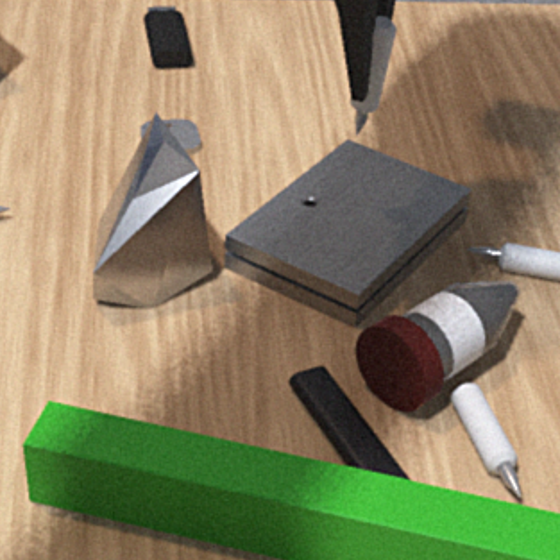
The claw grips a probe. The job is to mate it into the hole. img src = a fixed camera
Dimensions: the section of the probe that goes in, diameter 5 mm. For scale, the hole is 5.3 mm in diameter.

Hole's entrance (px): (309, 201)
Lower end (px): (357, 134)
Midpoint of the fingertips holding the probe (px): (366, 89)
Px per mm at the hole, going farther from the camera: 1.4
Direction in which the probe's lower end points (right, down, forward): [-0.16, 0.62, 0.77]
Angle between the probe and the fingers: 16°
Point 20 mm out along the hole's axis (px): (313, 158)

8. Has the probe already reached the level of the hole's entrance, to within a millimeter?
No
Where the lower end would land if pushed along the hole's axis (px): (350, 204)
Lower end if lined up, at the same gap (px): (315, 131)

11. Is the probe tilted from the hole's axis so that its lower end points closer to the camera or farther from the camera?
Farther

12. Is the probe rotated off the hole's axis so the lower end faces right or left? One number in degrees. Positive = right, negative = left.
-5

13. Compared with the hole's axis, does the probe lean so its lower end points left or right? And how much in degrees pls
Left, 5°

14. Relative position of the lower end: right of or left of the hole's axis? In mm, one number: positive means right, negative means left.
+16.1

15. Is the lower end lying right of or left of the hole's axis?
Right
